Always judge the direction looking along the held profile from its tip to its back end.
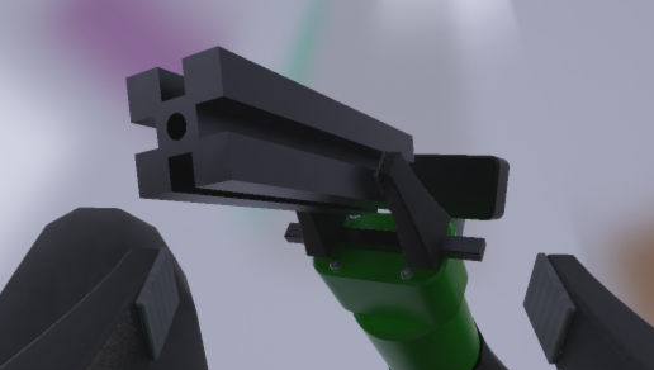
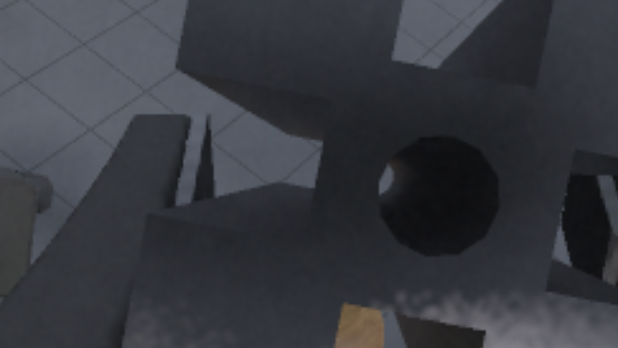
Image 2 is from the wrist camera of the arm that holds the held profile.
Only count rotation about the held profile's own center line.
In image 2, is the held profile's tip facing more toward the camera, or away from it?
Away

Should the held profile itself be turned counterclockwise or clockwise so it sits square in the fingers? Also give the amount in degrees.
11° clockwise

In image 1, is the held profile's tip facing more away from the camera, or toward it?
Toward

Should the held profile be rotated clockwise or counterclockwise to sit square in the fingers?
Clockwise
